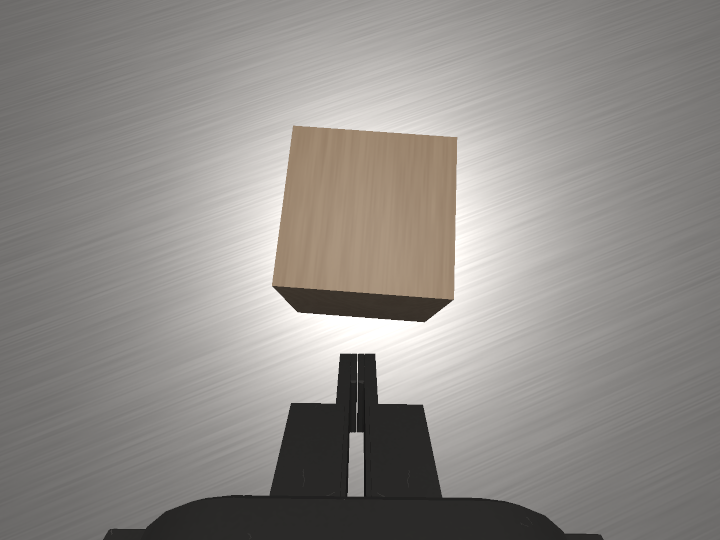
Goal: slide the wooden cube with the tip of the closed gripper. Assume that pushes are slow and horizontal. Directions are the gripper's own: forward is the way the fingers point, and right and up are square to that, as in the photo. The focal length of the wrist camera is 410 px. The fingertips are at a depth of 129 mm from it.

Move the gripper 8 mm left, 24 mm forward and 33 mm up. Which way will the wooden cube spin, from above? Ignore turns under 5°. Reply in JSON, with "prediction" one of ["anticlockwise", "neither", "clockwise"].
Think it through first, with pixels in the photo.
The push goes from (357, 377) to (335, 252).
In the photo, it goes mostly up.
The center of mass is at (367, 236).
The push's line passes left of the center of mass.
Pushing up, left of the center of mass, turns it clockwise.
Answer: {"prediction": "clockwise"}

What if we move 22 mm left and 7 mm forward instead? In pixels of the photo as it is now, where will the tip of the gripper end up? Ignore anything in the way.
(291, 364)
